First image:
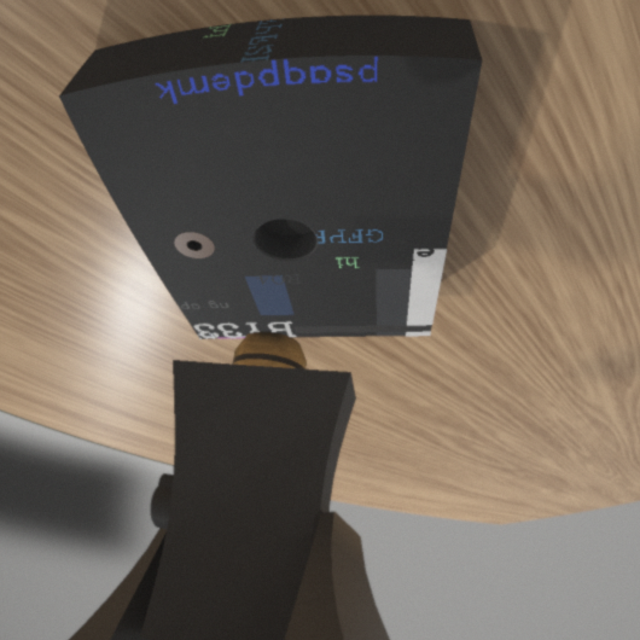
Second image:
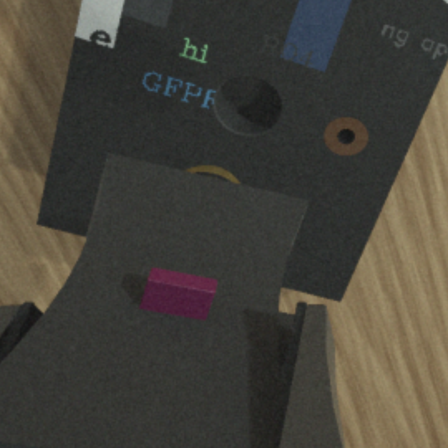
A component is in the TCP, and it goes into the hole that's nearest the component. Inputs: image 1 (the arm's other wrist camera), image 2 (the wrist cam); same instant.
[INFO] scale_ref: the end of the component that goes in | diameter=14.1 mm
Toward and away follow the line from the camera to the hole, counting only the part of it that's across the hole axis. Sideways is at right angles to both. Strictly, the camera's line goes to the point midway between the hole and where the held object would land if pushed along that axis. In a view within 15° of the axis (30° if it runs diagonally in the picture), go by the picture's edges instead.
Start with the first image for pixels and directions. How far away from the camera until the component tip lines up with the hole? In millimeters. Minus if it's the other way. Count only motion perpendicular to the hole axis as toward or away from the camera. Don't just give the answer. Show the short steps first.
The first image: tip at (272, 343), hole at (285, 241)
The second image: tip at (207, 191), hole at (248, 106)
Let g be the gap along the axis, d the offset away from the first image's camera, and s the offset to the right in the first image
s ≈ -0.1 mm
In the first image it looks 19.7 mm out along the axis: 0.78 g + 0.62 d = 19.7
In the second image it looks 16.8 mm out along the axis: 0.49 g - 0.86 d - 0.14 s = 16.8
Solving: g = 28.1 mm, d = -3.5 mm
Answer: +3.5
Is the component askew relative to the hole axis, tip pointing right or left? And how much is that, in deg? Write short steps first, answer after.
Tip at (272, 343)
50 mm back along its center line: (245, 611)
If it were straight, that would be at (262, 615)
The difference has a component of 17.4 px left
At about 5.85 px/mm, that's 17.4 / 5.85 = 3.0 mm
Its rear end leans asin(3.0 / 50) = 3° that way, so its tip points right
Answer: right, 3 degrees
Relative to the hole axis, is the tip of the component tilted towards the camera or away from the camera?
towards
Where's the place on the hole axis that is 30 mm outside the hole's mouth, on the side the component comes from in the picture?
(271, 360)
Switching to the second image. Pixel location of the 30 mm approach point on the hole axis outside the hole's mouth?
(214, 184)
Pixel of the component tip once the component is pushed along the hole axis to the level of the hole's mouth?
(240, 118)
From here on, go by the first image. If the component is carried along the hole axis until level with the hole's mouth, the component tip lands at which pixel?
(286, 231)
